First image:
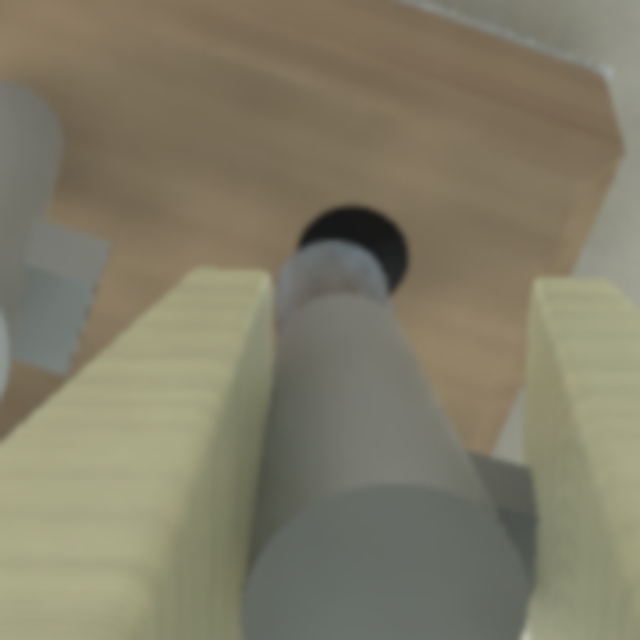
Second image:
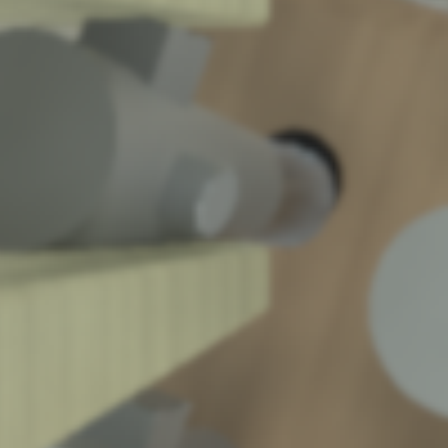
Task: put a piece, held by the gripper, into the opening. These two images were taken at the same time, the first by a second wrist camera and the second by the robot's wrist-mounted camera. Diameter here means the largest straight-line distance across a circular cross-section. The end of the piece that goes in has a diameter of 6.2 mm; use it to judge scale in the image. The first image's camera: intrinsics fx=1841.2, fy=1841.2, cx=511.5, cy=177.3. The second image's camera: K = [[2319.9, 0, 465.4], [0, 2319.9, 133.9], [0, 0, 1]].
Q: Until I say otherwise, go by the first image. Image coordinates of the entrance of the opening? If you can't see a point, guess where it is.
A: (352, 257)
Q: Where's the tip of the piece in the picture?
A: (330, 293)
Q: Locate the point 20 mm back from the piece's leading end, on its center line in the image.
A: (359, 458)
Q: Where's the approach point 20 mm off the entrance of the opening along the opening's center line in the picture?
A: (336, 436)
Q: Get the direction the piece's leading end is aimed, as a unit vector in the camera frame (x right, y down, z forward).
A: [-0.16, -0.31, 0.94]
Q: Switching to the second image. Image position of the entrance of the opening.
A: (294, 179)
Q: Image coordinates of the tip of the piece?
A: (289, 197)
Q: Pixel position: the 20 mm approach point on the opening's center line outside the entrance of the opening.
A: (172, 185)
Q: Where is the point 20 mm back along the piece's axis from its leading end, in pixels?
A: (139, 165)
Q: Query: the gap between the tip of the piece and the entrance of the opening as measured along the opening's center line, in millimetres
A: 3.2
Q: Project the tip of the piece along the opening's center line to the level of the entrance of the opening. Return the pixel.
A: (306, 196)
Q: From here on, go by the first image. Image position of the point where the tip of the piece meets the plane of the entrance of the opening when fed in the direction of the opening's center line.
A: (333, 268)
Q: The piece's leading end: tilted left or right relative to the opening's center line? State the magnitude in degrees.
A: 6 degrees left
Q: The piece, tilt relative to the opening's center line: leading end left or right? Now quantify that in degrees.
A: 6 degrees left
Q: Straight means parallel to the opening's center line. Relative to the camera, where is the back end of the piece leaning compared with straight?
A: Toward the camera
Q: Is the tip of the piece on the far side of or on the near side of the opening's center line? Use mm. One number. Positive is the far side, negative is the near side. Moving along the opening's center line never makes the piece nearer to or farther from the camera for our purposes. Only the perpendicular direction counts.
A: 0.8
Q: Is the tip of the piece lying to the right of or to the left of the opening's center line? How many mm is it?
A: 1.0 mm left
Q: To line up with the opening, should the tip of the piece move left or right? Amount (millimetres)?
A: 1.0 mm right
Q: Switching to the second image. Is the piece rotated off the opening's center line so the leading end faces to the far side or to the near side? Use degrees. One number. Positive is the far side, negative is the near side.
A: -4
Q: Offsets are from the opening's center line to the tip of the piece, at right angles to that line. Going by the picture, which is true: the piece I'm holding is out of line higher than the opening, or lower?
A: lower
